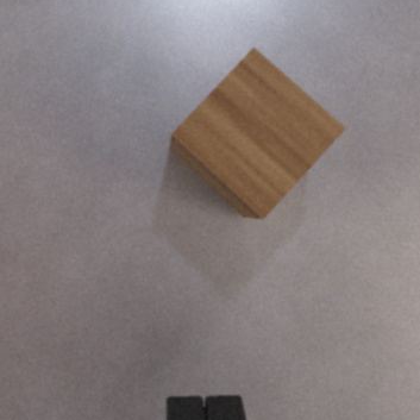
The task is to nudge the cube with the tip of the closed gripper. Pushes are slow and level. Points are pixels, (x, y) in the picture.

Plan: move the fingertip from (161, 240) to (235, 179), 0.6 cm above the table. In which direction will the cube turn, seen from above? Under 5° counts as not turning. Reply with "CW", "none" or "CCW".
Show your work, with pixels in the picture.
In the picture, it goes mostly right.
The center of mass is at (248, 139). Projected to the push's height, it's at (241, 144).
The push's line passes below the center of mass.
Pushing right, below the center of mass, turns it counterclockwise.
Answer: CCW
